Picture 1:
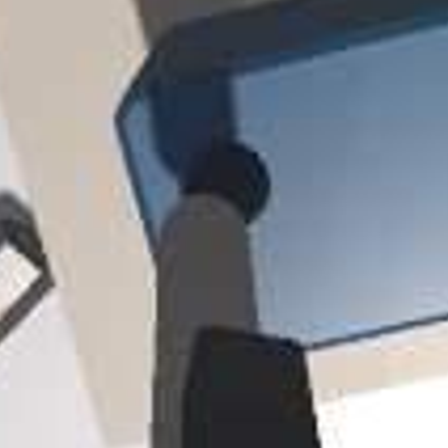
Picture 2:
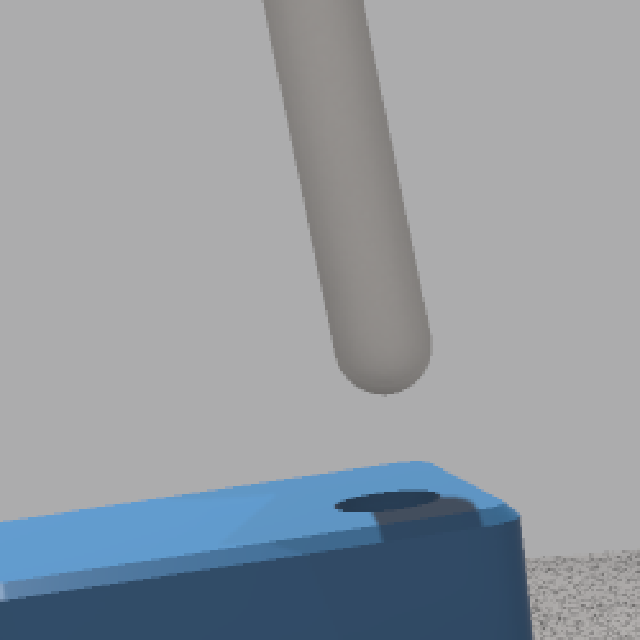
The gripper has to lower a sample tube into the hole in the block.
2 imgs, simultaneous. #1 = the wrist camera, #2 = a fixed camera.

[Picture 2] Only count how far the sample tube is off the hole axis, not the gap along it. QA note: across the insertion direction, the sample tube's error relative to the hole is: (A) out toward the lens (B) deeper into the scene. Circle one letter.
B
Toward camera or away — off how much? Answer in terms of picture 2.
2.1 mm away from the camera.
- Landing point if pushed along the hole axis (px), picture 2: (404, 495)
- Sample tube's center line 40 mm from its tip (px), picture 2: (315, 12)
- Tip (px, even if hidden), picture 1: (203, 226)
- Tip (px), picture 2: (392, 392)
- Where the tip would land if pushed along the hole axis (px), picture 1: (210, 202)
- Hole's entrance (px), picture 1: (224, 185)
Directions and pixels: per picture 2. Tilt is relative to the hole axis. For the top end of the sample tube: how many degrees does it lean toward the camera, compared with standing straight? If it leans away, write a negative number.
-2°
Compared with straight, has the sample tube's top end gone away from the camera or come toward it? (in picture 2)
Away
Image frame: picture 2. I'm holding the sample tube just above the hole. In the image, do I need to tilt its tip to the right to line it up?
No
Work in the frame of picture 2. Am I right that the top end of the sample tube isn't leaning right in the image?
Yes
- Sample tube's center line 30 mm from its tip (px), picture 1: (206, 316)
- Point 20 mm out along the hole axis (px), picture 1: (212, 230)
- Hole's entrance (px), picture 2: (387, 501)
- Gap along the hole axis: 10.8 mm
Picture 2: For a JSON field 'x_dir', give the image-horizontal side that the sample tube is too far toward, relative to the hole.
right
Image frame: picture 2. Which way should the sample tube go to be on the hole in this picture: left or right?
left
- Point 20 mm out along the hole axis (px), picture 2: (366, 309)
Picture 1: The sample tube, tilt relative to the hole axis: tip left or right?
Left
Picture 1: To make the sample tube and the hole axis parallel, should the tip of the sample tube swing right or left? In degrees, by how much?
Right, 5°
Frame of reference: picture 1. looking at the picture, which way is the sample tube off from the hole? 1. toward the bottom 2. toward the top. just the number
1
